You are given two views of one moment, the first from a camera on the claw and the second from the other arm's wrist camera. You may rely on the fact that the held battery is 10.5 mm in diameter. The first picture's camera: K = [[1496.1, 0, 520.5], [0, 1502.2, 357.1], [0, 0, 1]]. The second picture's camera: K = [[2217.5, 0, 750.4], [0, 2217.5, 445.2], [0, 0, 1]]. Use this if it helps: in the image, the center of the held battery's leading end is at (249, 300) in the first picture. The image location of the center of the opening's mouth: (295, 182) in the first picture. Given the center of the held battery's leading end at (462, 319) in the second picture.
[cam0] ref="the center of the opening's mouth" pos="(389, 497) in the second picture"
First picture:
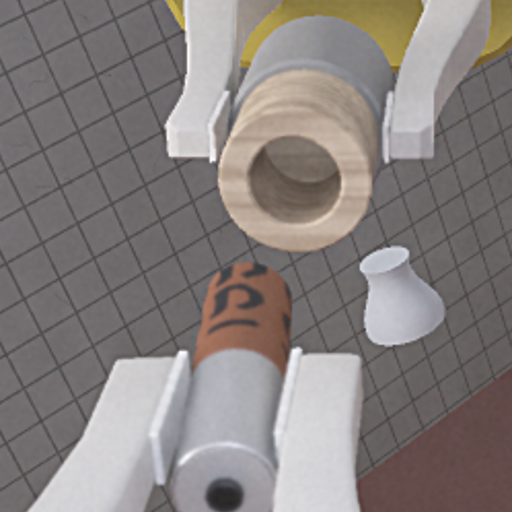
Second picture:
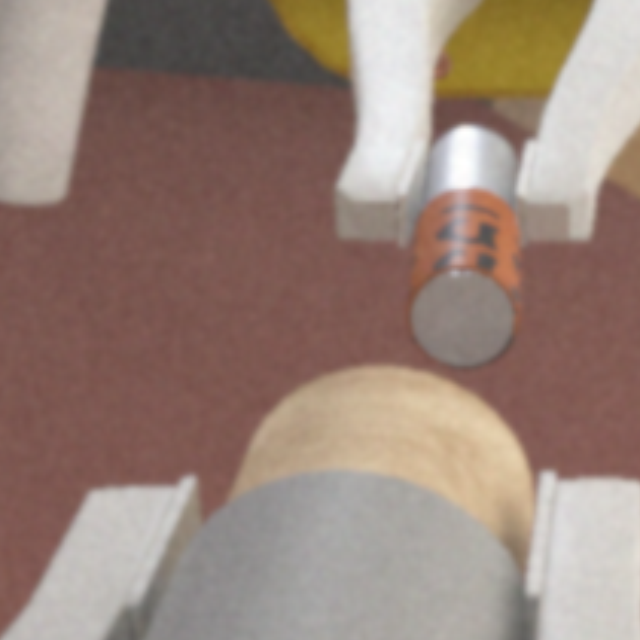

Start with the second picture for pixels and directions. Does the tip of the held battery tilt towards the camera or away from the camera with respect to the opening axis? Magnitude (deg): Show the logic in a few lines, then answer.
Tip at (462, 319)
30 mm back along its center line: (469, 214)
If it were straight, that would be at (489, 210)
The difference has a component of 8.7 px away from the camera
At about 8.89 px/mm, that's 8.7 / 8.89 = 1.0 mm
Its rear end leans asin(1.0 / 30) = 2° that way, so its tip points towards the camera
So: towards, 2 degrees
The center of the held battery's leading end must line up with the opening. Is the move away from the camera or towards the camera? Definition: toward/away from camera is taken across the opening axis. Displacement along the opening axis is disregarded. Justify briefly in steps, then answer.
The second picture: tip at (462, 319), opening at (389, 497)
The first picture: tip at (249, 300), opening at (295, 182)
Let g be the gap along the axis, d the offset away from the second picture's camera, and s the offset to the right in the second picture
s ≈ 2.2 mm
In the second picture it looks 17.8 mm out along the axis: 0.47 g - 0.88 d + 0.01 s = 17.8
In the first picture it looks 15.4 mm out along the axis: 0.35 g + 0.77 d + 0.53 s = 15.4
Solving: g = 39.1 mm, d = 0.7 mm
So: towards
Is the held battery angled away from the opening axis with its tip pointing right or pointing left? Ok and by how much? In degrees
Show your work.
Tip at (462, 319)
30 mm back along its center line: (469, 214)
If it were straight, that would be at (489, 210)
The difference has a component of 17.8 px left
At about 9.57 px/mm, that's 17.8 / 9.57 = 1.9 mm
Its rear end leans asin(1.9 / 30) = 4° that way, so its tip points right
So: right, 4 degrees
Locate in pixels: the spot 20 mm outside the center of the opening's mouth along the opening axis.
(418, 390)
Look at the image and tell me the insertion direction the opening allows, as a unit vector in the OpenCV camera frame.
[0.02, 0.43, -0.90]
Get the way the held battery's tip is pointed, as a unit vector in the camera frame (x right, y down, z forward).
[0.09, 0.42, -0.90]
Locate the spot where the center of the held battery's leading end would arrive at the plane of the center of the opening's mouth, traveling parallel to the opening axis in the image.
(415, 512)
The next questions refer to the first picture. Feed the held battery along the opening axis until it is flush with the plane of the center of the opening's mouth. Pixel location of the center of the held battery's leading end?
(282, 191)
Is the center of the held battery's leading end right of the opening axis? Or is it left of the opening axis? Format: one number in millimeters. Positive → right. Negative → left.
-1.4
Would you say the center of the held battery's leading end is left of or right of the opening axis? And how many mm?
left, 1.4 mm
